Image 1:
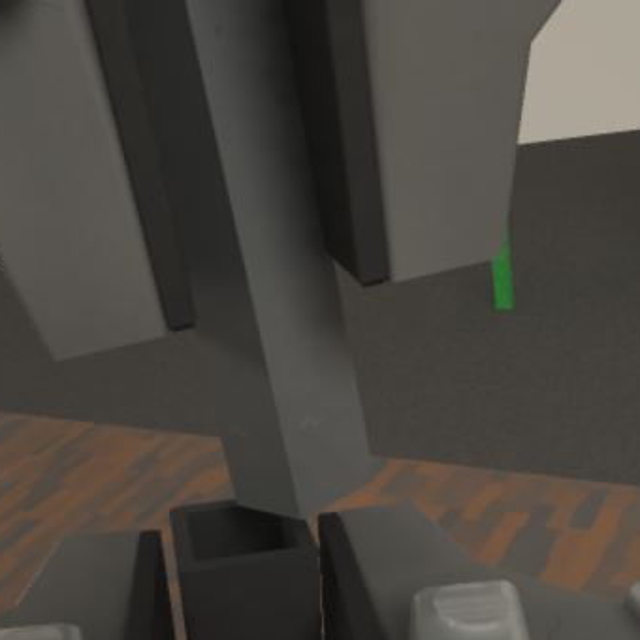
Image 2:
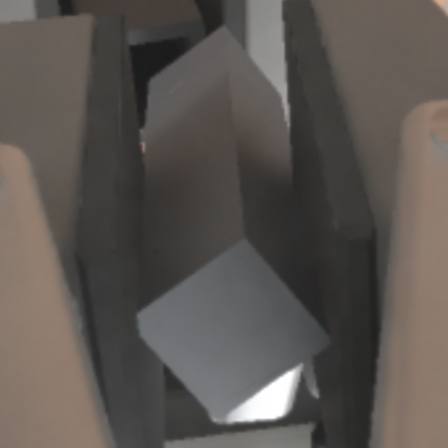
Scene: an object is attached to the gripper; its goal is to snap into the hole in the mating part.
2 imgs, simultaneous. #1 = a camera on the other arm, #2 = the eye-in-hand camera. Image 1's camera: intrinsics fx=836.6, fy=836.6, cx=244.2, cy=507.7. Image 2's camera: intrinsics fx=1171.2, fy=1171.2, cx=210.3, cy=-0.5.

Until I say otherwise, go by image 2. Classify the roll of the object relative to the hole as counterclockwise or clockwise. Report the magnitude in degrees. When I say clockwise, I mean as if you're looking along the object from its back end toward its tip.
31 degrees counterclockwise
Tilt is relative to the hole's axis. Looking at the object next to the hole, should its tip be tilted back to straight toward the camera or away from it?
Its tip should be tilted back toward the camera.
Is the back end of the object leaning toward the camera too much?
Yes
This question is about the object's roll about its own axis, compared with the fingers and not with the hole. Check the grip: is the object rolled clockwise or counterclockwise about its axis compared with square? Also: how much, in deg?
33 degrees counterclockwise
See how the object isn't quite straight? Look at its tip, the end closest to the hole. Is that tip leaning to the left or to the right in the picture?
Right
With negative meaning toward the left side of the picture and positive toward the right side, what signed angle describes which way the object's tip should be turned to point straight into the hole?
-6°
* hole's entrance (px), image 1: [239, 529]
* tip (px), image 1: [304, 492]
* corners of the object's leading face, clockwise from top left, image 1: [237, 504], [307, 469], [374, 480], [301, 519]
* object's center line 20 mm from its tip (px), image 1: [244, 217]
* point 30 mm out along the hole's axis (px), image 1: [198, 85]
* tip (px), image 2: [215, 87]
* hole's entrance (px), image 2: [148, 85]
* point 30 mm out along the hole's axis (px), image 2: [208, 324]
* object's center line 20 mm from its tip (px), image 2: [222, 197]
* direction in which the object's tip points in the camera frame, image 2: [-0.02, -0.27, 0.96]
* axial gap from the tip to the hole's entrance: 2.3 mm
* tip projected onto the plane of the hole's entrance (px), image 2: [210, 74]
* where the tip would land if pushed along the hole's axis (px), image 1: [306, 519]
